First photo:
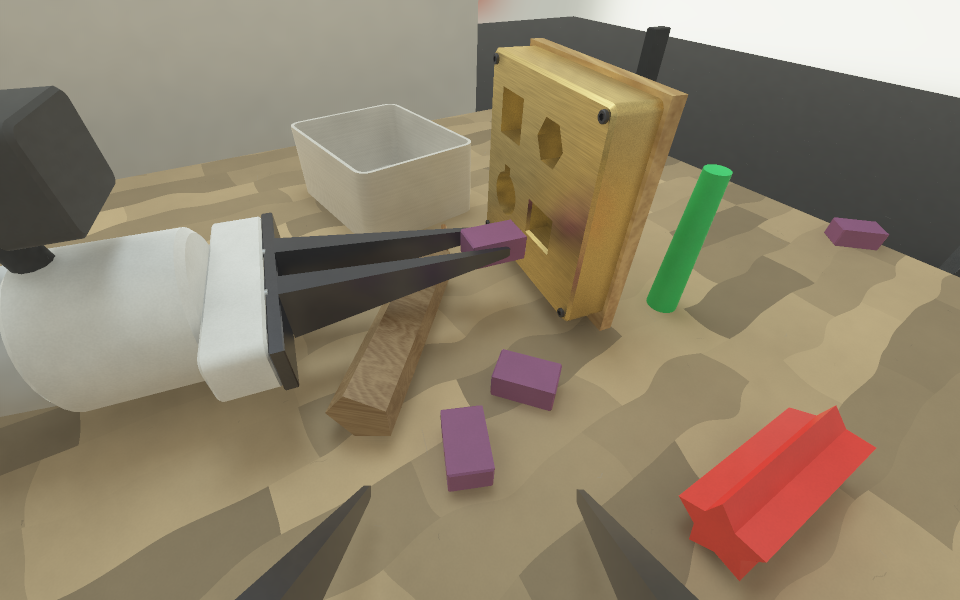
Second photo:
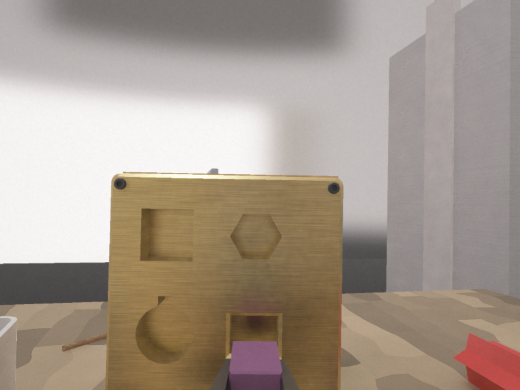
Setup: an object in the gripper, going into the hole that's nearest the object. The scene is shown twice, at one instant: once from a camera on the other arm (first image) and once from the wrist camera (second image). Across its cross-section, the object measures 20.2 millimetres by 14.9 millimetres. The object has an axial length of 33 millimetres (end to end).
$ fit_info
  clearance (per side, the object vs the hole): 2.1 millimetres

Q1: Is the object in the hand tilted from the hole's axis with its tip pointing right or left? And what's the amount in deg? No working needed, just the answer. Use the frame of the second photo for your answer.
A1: Left, 0.7 deg

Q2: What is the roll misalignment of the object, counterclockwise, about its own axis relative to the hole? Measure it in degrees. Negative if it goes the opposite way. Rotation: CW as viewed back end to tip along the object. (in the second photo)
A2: 0.0

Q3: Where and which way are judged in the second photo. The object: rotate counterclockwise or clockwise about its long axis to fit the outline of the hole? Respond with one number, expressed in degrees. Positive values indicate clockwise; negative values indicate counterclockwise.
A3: 0.0

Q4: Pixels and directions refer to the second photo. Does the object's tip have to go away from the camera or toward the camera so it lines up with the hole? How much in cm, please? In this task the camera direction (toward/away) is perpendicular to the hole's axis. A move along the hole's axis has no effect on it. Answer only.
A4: Toward, 0.5 cm

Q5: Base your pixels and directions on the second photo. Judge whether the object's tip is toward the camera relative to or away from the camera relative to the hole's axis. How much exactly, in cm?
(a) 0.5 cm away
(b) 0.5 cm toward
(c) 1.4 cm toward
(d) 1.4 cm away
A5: a

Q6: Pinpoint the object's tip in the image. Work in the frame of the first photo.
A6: (518, 238)

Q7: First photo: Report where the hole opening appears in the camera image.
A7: (537, 226)

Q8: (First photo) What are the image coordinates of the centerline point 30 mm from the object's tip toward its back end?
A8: (471, 248)

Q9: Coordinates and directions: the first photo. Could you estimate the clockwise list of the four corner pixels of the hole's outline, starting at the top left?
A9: (529, 202), (550, 222), (545, 251), (526, 230)

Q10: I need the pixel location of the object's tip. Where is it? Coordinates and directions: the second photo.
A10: (254, 356)

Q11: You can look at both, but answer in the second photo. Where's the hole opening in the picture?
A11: (254, 335)

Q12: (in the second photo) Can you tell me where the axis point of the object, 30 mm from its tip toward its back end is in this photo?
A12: (255, 387)

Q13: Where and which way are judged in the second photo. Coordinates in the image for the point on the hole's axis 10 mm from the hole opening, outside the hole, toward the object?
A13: (254, 343)

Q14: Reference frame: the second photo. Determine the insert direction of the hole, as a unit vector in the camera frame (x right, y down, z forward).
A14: [-0.01, 0.02, 1.00]

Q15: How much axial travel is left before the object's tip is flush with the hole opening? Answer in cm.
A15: 1.3 cm

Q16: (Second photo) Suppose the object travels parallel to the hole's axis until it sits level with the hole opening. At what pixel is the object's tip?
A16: (254, 346)

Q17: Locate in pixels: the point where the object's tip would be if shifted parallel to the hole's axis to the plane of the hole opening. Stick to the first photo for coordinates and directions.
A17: (537, 234)

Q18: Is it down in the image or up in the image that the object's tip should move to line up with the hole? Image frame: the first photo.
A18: Up

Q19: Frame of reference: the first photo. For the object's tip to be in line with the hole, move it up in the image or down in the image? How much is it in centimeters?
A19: Up, 0.4 cm
